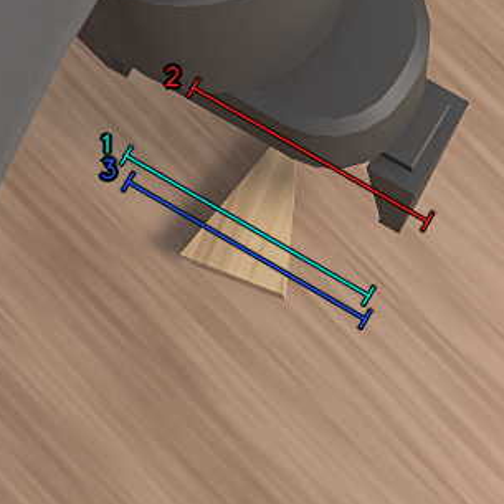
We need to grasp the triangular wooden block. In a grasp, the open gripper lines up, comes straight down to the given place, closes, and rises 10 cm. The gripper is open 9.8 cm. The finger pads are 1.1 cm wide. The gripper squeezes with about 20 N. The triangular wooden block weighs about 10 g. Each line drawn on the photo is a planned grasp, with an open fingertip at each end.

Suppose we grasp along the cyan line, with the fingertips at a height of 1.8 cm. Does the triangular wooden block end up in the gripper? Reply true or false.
false
